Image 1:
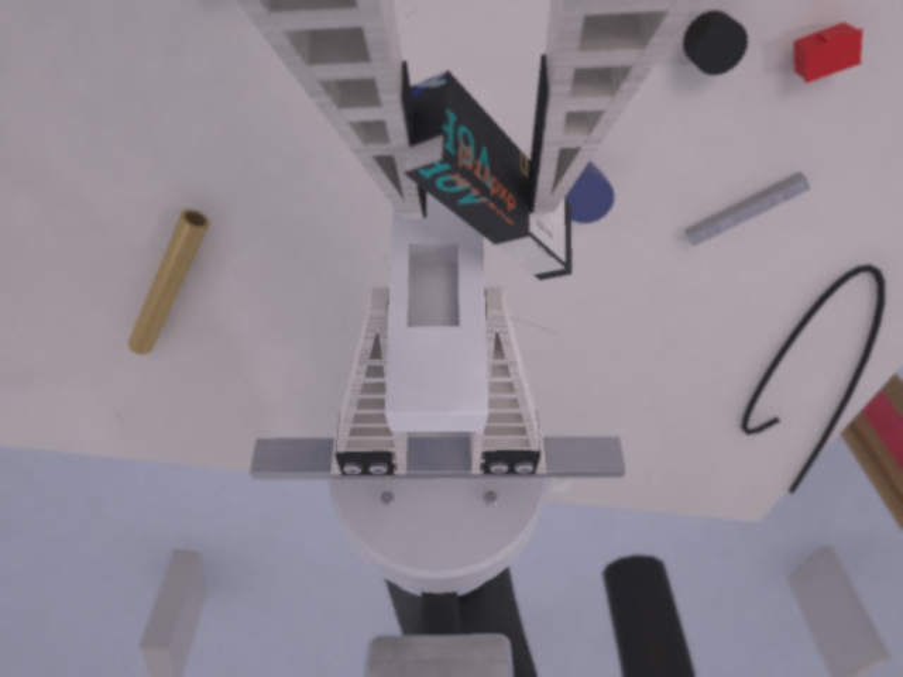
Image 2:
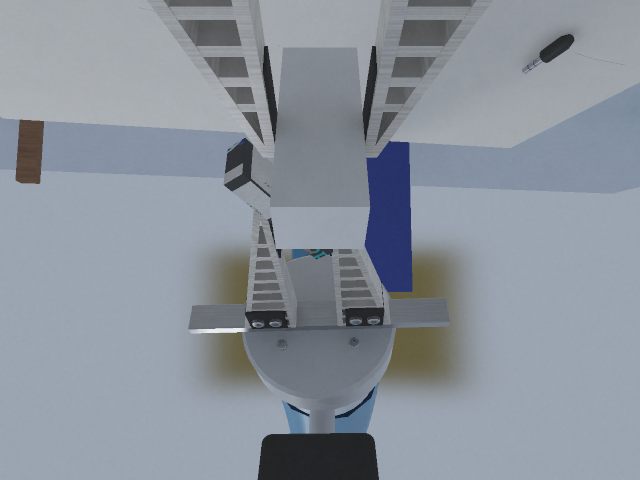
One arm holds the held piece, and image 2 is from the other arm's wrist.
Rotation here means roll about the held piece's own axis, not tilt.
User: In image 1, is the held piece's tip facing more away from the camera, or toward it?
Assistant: away
